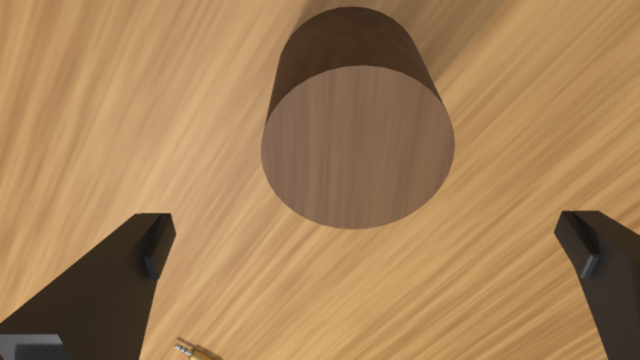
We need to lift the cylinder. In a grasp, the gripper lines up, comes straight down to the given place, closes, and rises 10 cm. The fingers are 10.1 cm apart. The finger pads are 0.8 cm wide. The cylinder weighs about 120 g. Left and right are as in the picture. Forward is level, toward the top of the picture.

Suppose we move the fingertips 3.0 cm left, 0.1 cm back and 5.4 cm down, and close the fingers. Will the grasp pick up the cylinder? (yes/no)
no

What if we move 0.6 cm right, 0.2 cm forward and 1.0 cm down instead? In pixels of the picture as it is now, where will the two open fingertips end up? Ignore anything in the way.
(203, 195) and (564, 192)

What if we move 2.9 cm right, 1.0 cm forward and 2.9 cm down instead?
(288, 134) and (623, 131)

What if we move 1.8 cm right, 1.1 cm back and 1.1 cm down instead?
(249, 226) and (589, 224)

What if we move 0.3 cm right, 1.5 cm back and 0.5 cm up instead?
(190, 277) and (558, 275)

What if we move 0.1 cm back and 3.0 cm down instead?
(199, 163) and (516, 161)
